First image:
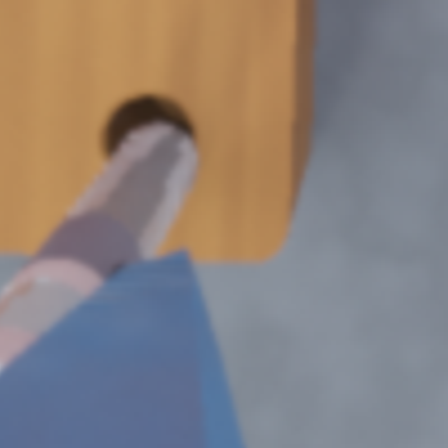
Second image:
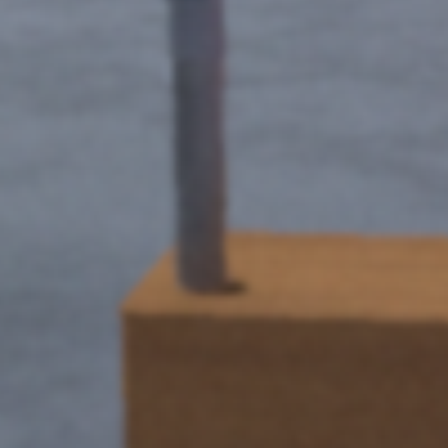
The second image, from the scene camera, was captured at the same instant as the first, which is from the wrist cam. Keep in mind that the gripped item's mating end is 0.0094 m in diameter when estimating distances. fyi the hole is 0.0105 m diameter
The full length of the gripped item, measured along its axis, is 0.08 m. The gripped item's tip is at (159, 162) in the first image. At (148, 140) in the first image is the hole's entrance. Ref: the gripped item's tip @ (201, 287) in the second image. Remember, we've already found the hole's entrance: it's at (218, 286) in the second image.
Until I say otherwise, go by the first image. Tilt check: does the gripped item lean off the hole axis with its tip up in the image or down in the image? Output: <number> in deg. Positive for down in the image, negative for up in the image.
0.0
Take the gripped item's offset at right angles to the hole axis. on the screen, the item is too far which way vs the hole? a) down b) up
a
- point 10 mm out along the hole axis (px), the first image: (133, 160)
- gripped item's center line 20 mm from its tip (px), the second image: (199, 171)
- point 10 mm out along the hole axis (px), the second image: (216, 229)
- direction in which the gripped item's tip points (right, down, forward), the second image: [0.00, 0.98, 0.19]
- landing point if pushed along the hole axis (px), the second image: (201, 288)
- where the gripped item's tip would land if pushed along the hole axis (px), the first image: (159, 162)
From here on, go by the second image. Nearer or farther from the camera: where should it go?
farther
